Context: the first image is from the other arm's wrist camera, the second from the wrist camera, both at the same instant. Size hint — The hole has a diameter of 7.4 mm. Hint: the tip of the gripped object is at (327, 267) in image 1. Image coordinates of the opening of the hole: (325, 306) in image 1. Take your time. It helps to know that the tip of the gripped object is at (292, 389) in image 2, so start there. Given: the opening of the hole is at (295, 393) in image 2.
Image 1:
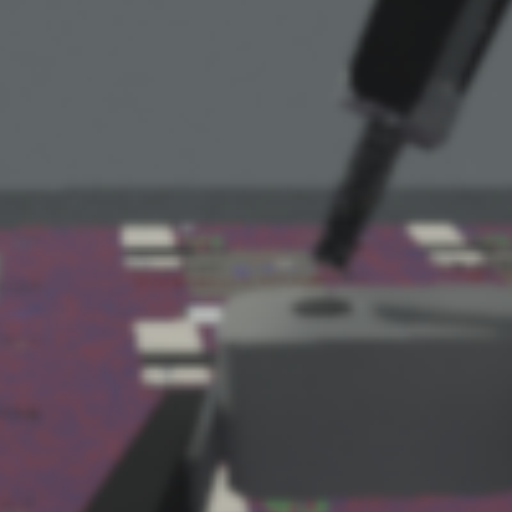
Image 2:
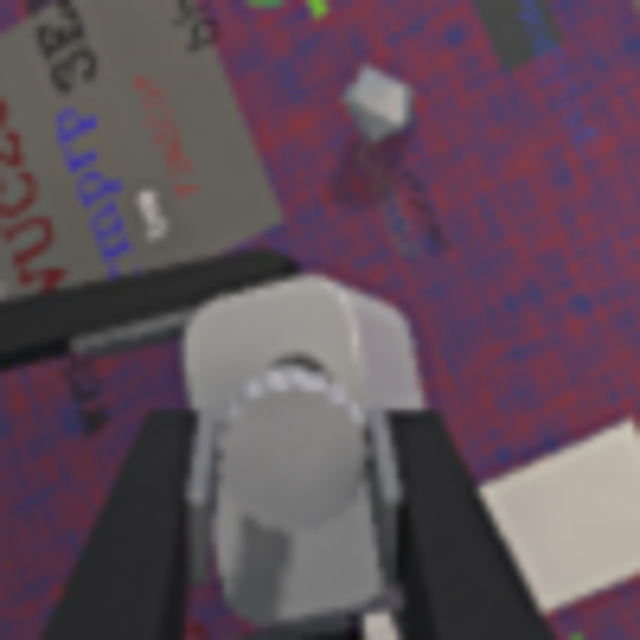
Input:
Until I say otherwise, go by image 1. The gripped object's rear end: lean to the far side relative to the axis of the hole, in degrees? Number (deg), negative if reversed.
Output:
18
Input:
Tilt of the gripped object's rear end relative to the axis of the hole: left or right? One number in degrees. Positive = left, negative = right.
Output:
-25
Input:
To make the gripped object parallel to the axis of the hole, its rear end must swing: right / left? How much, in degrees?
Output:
left, 25°
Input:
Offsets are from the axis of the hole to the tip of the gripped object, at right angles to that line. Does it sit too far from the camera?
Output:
Yes.
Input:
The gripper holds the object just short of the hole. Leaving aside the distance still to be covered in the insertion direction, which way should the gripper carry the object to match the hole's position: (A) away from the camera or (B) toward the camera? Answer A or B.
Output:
B
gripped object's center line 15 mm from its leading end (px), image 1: (377, 151)
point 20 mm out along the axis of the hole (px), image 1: (319, 139)
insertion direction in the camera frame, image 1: [0.01, 0.95, 0.33]
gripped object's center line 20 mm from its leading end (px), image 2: (292, 444)
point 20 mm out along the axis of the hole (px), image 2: (218, 374)
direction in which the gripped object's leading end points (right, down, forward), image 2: [-0.04, -0.25, 0.97]
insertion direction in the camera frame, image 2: [0.34, 0.10, 0.93]
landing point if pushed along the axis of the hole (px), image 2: (307, 393)
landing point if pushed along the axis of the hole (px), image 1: (328, 302)
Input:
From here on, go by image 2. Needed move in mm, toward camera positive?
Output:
-1 mm
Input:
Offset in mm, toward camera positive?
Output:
1 mm
